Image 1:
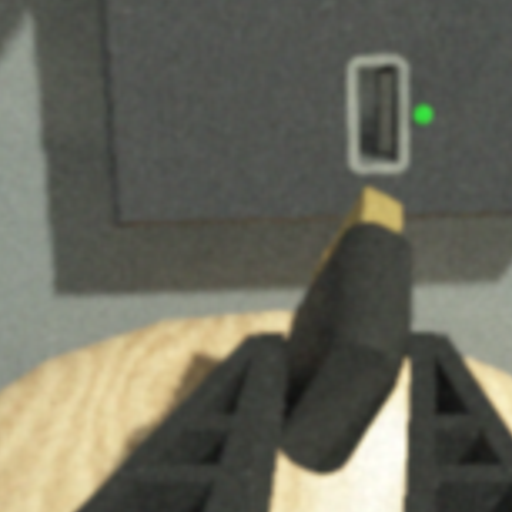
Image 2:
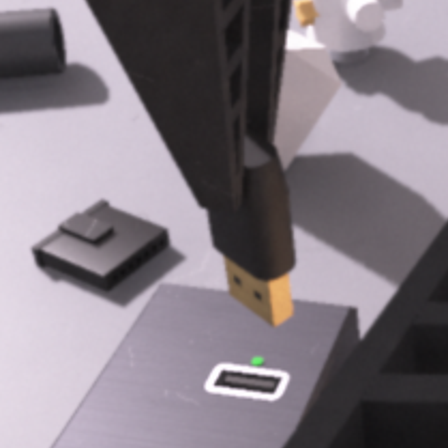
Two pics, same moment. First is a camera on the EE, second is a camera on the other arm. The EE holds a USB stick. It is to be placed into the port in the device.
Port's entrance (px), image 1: (378, 114)
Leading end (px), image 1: (357, 239)
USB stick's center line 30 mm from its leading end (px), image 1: (342, 379)
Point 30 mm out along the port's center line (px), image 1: (390, 204)
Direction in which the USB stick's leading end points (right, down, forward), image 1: [0.00, -0.35, 0.94]
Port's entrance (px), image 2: (247, 381)
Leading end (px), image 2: (261, 304)
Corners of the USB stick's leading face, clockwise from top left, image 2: (228, 295), (248, 281), (294, 314), (274, 328)
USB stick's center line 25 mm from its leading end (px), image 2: (246, 194)
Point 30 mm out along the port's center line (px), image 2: (226, 256)
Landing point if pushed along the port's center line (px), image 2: (275, 398)
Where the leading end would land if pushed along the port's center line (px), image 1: (351, 168)
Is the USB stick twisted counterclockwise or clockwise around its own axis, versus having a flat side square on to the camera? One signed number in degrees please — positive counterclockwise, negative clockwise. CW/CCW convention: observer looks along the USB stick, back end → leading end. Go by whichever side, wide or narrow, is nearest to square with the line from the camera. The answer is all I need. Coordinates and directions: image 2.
35
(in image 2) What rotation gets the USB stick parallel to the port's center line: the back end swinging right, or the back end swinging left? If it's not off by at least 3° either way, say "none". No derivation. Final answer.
none
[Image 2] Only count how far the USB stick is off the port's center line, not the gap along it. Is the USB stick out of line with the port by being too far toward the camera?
Yes
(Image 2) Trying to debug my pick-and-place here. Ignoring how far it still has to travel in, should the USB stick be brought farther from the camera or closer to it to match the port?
Farther
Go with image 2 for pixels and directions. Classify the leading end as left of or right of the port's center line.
Right
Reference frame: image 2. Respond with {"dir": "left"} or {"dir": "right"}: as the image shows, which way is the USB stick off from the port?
{"dir": "right"}
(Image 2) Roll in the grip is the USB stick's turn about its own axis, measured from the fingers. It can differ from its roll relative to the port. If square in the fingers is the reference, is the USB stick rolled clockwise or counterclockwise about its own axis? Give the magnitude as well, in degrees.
Clockwise, 30°
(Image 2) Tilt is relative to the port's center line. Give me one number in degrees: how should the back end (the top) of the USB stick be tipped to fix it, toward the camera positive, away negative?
-5°
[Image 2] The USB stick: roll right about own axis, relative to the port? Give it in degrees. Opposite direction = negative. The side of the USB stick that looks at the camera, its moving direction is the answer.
-30
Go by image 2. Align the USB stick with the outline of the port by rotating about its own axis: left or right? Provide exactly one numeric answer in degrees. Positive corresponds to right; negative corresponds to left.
30
